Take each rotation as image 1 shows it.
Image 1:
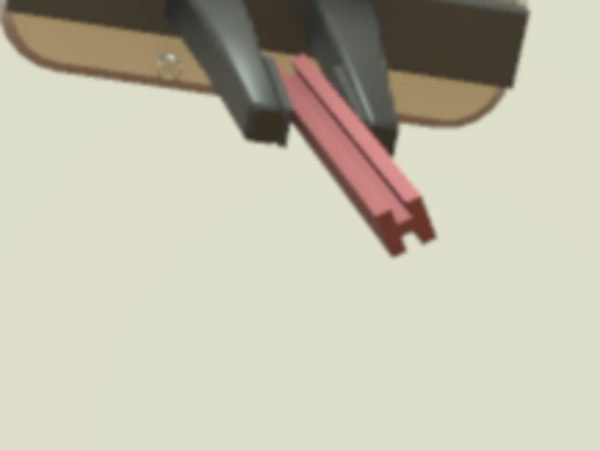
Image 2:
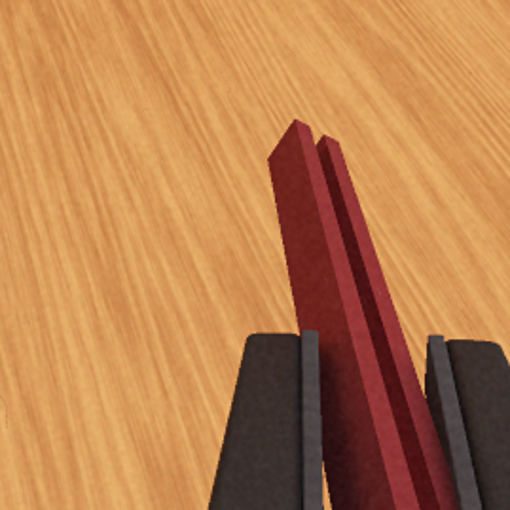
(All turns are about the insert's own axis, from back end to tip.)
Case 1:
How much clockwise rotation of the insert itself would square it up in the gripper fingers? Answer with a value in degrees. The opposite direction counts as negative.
31
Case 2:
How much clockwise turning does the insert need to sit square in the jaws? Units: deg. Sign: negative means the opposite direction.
31
